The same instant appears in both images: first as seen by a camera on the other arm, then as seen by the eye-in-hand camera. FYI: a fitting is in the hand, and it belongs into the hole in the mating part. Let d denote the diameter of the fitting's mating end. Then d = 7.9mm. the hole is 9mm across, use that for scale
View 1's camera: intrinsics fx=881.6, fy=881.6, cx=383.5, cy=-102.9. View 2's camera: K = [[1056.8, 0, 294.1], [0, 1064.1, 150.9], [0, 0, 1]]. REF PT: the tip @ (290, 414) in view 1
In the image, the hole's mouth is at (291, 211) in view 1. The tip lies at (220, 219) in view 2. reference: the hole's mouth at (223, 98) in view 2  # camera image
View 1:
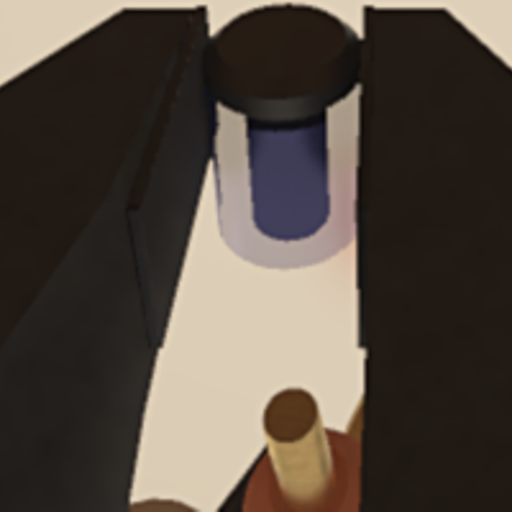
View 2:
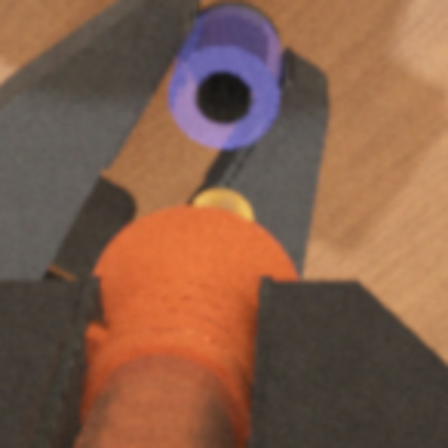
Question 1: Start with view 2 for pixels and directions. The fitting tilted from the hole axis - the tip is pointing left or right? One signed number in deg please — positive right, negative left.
3

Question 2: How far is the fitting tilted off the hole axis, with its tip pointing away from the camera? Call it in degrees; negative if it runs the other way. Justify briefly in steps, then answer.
If it were straight, the fitting would be seen about 30° from end-on
It's seen about 22° from end-on
Its back end leans 30 - 22 = 8° toward the camera, so its tip points away from the camera
=> 8
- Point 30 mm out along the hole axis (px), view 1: (300, 387)
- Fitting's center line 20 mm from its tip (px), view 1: (310, 491)
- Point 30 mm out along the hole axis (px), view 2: (208, 191)
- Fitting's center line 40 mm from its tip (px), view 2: (172, 393)
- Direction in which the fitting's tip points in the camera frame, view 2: [0.04, -0.31, 0.95]
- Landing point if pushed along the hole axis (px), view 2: (236, 98)
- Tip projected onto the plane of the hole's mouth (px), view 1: (277, 205)
